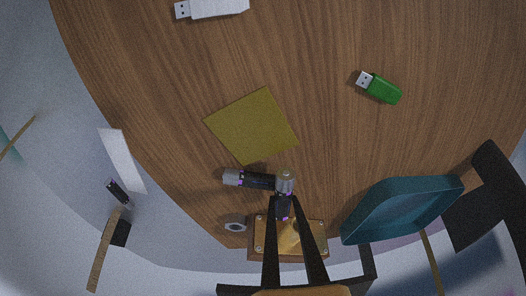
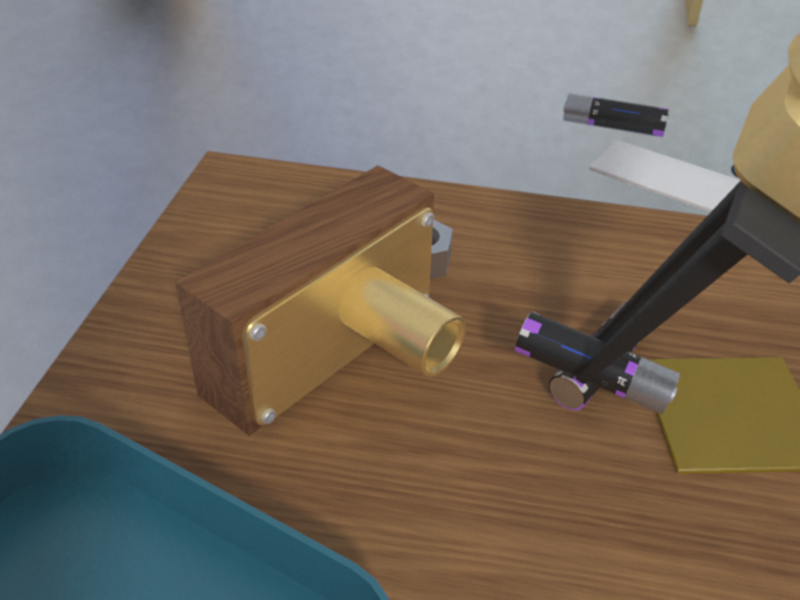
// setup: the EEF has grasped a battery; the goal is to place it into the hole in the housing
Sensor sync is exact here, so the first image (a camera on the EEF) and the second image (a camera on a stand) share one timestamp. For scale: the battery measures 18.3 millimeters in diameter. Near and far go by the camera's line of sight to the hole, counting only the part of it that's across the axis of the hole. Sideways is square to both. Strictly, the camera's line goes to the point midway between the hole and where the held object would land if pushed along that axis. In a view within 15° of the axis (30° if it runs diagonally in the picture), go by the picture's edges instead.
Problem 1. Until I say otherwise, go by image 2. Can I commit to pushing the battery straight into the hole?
Not yet. Tilt the battery's rear end 7° down in the image and 14° towards the camera, pivoting on its tip. Move the battery 22.2 mm down in the image and 23.1 mm towards the camera. Then push it straight in.
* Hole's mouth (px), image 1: [301, 224]
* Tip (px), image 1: [281, 214]
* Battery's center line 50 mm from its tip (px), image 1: [284, 184]
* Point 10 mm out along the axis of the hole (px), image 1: [304, 221]
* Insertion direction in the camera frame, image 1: [-0.26, 0.73, 0.63]
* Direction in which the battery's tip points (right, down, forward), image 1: [-0.01, 0.82, 0.58]
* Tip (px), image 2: [523, 331]
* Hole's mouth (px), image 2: [444, 347]
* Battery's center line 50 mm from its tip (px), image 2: [635, 379]
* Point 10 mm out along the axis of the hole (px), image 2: [464, 358]
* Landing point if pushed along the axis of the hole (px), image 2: [491, 313]
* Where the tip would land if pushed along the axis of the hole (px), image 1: [276, 220]
